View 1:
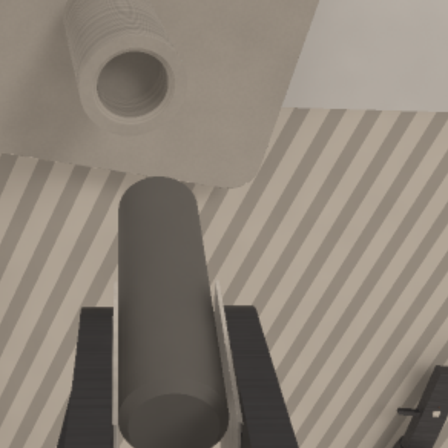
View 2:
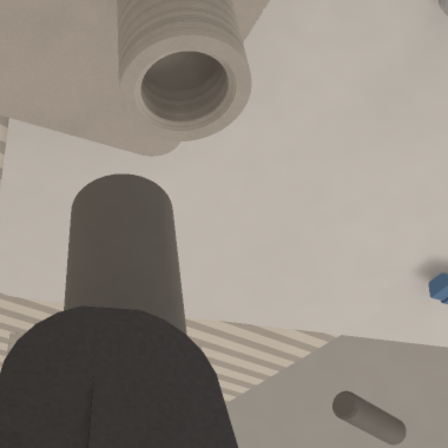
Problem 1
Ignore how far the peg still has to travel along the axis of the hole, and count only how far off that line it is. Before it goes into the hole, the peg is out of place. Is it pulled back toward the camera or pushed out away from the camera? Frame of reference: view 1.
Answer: Pushed out
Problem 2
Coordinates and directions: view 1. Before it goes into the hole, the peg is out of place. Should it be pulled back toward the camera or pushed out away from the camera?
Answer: Pulled back
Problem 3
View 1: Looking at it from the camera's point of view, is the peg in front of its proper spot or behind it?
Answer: behind
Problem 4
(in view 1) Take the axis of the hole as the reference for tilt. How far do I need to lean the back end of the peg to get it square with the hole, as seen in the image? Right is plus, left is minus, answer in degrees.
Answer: 8°
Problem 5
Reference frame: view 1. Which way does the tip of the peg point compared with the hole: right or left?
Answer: Right
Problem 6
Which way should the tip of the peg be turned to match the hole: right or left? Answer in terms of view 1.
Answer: Left
